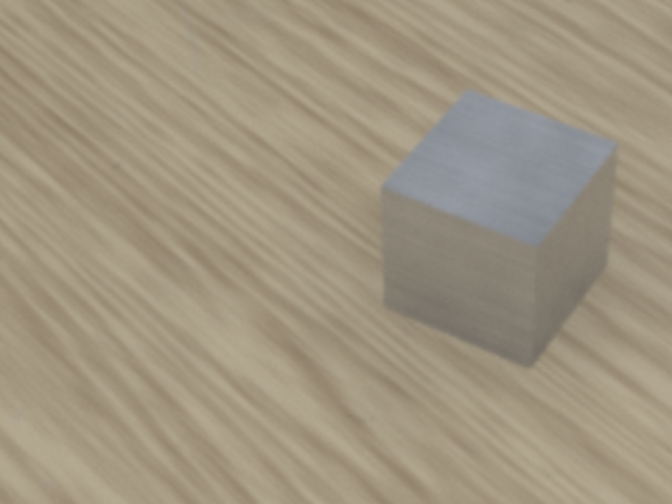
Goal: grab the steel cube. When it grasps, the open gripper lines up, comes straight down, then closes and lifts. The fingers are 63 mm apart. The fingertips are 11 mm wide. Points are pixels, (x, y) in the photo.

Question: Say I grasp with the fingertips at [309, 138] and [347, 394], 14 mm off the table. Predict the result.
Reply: The fingers miss it, and close on air.
